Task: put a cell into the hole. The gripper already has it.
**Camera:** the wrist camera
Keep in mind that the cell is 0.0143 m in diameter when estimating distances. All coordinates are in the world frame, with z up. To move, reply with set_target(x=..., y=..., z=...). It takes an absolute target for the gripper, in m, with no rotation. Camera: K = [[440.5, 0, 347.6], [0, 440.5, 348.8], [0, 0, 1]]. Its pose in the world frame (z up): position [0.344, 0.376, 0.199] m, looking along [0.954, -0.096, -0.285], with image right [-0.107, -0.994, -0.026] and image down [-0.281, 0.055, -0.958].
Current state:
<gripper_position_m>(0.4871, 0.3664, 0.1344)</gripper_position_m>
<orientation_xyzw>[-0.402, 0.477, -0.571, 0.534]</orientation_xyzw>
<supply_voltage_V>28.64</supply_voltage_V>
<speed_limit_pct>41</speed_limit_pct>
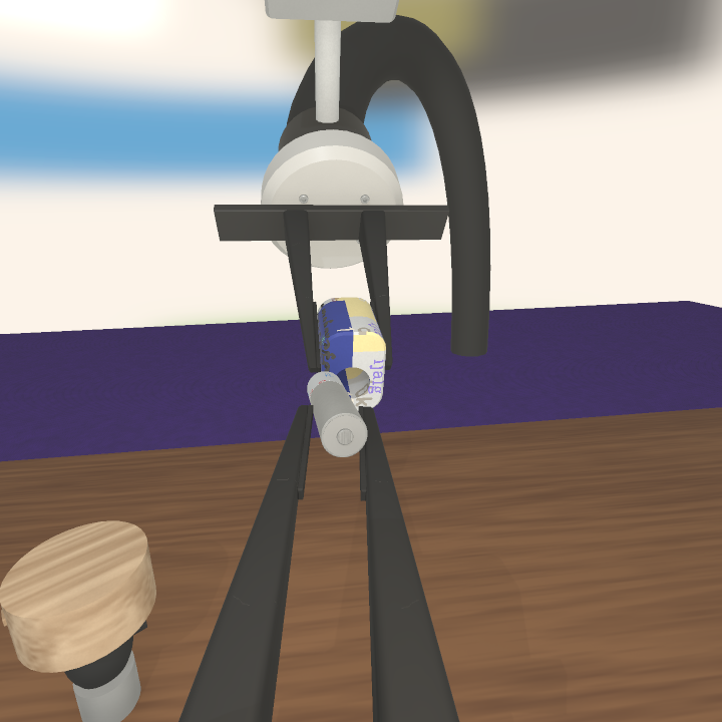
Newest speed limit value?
41%
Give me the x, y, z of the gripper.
(0.4871, 0.3664, 0.1344)
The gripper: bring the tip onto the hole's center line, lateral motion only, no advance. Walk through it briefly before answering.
Now at (0.4871, 0.3664, 0.1344)
Move by (0.0001, -0.0115, -0.0004)
x: 0.4871 + 0.0001 = 0.4872
y: 0.3664 - 0.0115 = 0.3549
z: 0.1344 - 0.0004 = 0.1340
Answer: set_target(x=0.4872, y=0.3549, z=0.1340)
